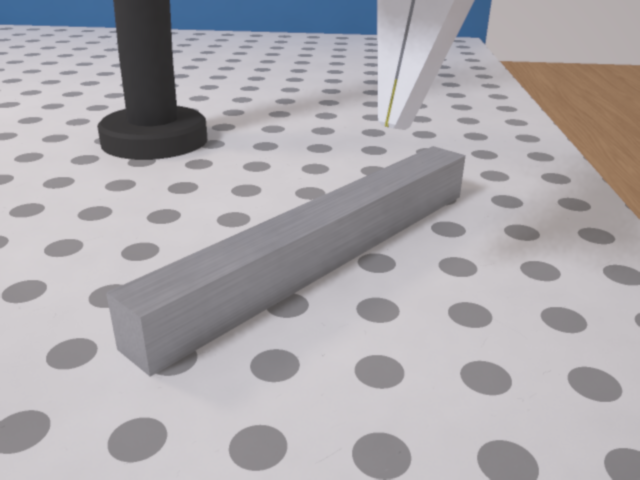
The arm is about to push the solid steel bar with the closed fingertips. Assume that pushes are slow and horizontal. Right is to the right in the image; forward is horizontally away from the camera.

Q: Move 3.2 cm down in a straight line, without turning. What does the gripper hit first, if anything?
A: Nothing
